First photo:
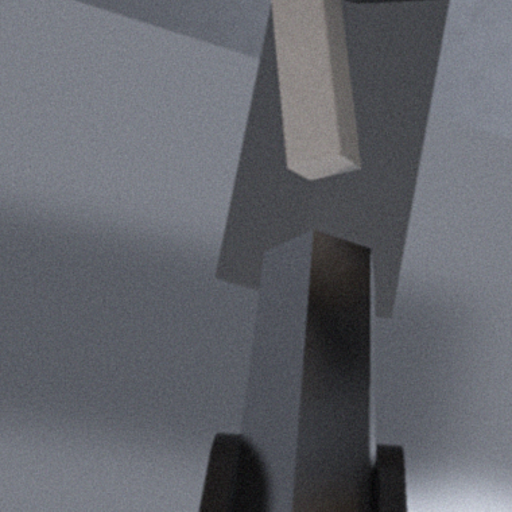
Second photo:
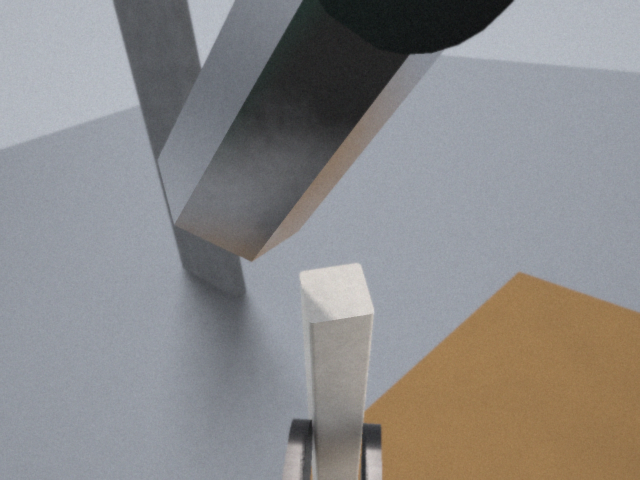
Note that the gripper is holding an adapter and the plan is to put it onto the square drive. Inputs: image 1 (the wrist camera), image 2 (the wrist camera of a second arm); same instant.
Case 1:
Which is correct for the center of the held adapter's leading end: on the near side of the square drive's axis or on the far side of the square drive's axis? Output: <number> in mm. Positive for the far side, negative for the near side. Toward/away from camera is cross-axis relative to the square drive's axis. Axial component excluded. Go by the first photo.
10.3
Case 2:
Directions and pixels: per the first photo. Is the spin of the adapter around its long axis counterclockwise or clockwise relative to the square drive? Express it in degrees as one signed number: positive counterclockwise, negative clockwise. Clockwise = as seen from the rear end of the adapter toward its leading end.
-18.1
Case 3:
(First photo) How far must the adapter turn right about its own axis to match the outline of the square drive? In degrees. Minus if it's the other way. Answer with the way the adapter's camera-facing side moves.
-18.1
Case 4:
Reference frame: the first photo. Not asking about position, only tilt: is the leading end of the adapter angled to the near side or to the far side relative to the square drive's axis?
Far side
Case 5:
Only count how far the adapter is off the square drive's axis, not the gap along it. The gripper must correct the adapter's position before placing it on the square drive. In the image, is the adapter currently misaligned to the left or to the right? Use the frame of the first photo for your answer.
To the left
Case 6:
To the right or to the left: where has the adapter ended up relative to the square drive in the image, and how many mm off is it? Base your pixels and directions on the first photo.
To the left, 1.7 mm
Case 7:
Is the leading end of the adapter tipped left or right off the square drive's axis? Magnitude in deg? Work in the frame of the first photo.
Right, 7.1°
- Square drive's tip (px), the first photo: (324, 168)
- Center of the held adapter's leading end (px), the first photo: (320, 268)
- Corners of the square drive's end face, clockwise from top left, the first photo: (285, 167), (340, 154), (362, 168), (310, 180)
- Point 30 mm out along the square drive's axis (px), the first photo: (356, 460)
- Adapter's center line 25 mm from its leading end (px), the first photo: (307, 471)
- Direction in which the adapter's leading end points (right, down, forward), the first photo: [0.10, -0.70, 0.71]
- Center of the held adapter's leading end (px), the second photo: (229, 199)
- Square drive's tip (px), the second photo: (335, 291)
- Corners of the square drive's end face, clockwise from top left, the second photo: (298, 271), (360, 262), (375, 313), (309, 323)
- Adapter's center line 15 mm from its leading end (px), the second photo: (310, 72)
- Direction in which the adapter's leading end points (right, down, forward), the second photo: [-0.50, 0.59, 0.63]
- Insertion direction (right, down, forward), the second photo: [0.01, 0.67, 0.74]
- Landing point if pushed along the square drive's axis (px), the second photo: (240, 262)
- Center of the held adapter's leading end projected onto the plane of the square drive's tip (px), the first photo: (312, 193)
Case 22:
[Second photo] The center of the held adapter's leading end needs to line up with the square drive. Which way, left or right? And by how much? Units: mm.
Right, 9.2 mm
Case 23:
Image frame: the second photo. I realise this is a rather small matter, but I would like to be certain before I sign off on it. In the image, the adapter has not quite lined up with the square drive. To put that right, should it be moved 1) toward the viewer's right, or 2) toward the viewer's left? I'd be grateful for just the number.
1
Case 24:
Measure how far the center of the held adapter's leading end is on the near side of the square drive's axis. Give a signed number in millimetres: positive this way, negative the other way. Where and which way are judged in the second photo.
-4.8
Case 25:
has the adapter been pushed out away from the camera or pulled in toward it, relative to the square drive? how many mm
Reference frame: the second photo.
pushed out away from the camera, 4.8 mm
